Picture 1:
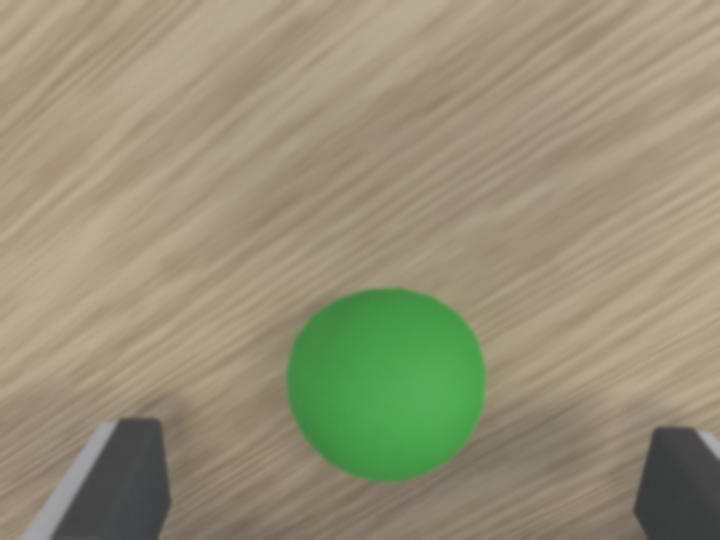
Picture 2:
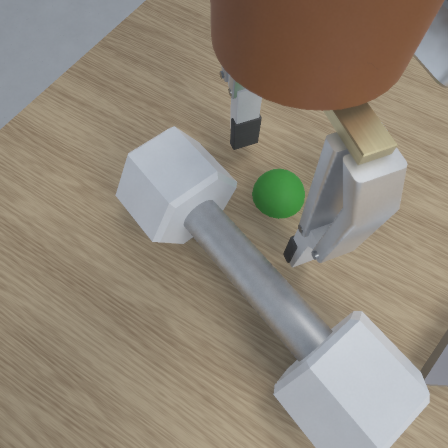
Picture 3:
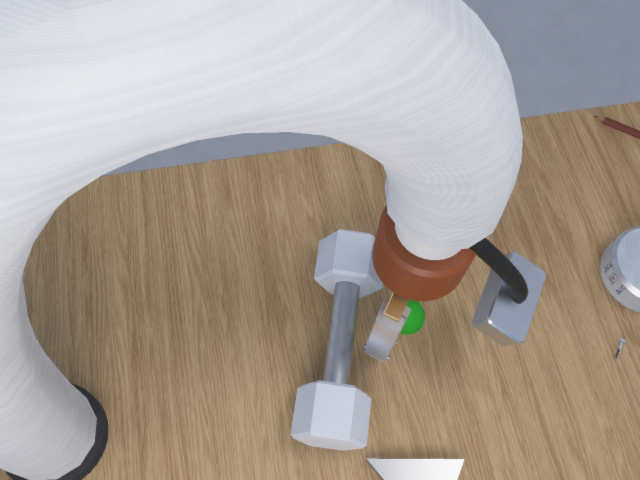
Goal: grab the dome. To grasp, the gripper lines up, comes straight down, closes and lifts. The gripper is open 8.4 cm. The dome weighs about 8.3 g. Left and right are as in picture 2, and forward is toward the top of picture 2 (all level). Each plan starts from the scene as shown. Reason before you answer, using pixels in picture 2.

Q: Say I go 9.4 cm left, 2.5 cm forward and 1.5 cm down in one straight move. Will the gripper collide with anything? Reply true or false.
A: Path of the gripper's tip: [269, 194] to [138, 174]
Height above the table: 1.3 cm to -0.2 cm
After 2.4 cm, a finger hits the dumbbell at [256, 248].
Answer: true

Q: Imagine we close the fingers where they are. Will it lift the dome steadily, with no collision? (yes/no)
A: Open fingertips: [246, 146] and [296, 248]
Their height above the table: 1.3 cm
Way in: clear.
The fingers overlap it by 0.6 cm from their tips.
They meet a corner or a slope.
That's too steep for friction to hold.
Answer: no
